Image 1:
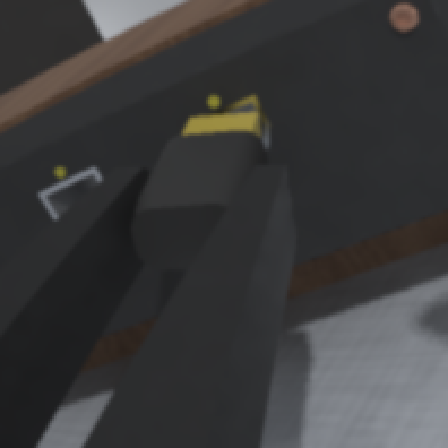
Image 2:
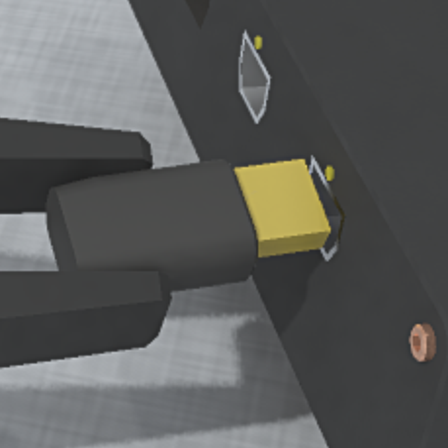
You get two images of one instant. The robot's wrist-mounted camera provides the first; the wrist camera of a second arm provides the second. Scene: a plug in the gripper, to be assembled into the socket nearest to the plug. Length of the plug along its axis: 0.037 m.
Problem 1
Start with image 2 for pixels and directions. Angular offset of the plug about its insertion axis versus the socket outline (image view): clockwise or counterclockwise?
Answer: clockwise
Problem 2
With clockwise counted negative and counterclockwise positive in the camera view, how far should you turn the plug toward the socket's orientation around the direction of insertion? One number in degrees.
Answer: +20°
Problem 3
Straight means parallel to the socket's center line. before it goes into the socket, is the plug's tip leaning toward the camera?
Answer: no
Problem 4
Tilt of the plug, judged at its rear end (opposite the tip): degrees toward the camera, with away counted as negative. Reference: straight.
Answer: 3°
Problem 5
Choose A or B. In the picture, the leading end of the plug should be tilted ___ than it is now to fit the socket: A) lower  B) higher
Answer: A
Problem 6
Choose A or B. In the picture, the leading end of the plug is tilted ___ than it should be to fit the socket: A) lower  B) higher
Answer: B
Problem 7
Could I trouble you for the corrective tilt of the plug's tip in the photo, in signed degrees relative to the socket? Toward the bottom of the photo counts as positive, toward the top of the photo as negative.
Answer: +4°
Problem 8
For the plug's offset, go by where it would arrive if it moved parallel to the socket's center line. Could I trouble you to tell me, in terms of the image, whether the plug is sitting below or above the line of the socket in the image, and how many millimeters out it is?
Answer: Above, 0.7 mm
